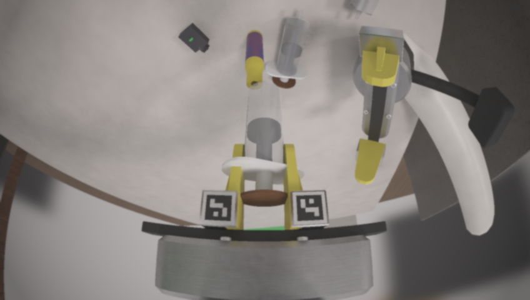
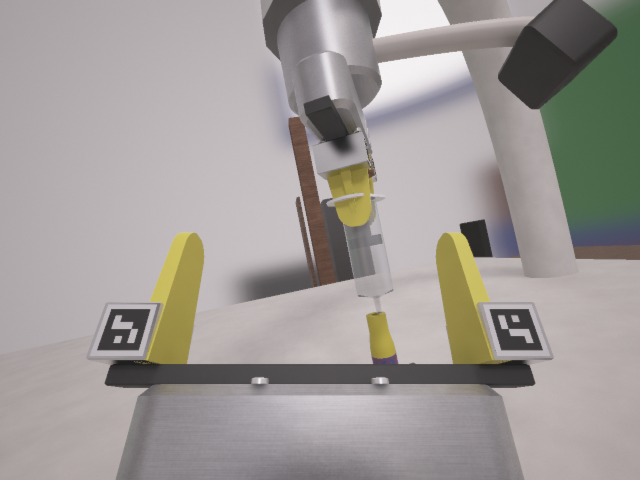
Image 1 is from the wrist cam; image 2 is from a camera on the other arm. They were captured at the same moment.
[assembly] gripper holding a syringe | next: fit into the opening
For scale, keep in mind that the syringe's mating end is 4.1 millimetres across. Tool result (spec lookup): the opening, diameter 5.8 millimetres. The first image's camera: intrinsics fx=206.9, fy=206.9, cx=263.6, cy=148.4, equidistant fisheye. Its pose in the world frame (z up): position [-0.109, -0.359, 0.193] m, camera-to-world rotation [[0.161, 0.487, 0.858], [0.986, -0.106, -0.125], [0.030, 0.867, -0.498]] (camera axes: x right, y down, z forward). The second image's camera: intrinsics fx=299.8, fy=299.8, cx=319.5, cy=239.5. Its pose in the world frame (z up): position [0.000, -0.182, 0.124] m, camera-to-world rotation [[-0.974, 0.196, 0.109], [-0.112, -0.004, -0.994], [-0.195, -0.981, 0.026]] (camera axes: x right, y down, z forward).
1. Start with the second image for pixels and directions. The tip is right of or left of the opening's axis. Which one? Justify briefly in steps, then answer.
Tip at (379, 312), opening at (375, 314)
Gap along the axis ≈ 2.6 mm
Pushed straight in, it lands at (380, 316)
Its miss has a component of 4.0 px right
Scale that way ≈ 1.59 px/mm
Offset = 4.0 / 1.59 = 2.5 mm
Answer: Right
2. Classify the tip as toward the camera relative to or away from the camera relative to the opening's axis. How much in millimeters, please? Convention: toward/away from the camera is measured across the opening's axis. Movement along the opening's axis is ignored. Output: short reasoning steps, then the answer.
The second image: tip at (379, 312), opening at (375, 314)
The first image: tip at (264, 82), opening at (254, 83)
Let g be the gap along the axis, d the offset away from the second image's camera, and s the offset to the right in the second image
s ≈ 2.5 mm
In the second image it looks 0.6 mm out along the axis: 0.97 g + 0.24 d = 0.6
In the first image it looks 7.1 mm across the axis (right is positive): -0.99 d - 0.17 s = 7.1
Solving: g = 2.5 mm, d = -7.6 mm
Answer: 7.6 mm toward
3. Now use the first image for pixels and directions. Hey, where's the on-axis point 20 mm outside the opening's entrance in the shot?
(254, 102)
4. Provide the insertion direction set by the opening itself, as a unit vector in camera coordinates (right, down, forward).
[-0.03, -0.87, 0.50]
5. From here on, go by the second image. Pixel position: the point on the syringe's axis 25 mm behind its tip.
(371, 272)
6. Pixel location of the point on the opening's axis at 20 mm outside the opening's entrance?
(369, 283)
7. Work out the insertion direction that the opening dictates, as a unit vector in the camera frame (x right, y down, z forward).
[0.19, 0.98, -0.03]
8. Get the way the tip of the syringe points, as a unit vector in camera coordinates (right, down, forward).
[0.19, 0.98, -0.06]
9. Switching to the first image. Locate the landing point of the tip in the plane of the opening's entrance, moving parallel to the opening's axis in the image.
(264, 80)
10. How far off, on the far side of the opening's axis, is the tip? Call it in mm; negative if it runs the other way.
-3.5
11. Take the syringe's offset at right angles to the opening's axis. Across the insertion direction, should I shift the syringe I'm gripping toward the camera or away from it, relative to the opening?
I should shift it away from the camera.
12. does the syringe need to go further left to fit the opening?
yes
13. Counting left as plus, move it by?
7.2 mm
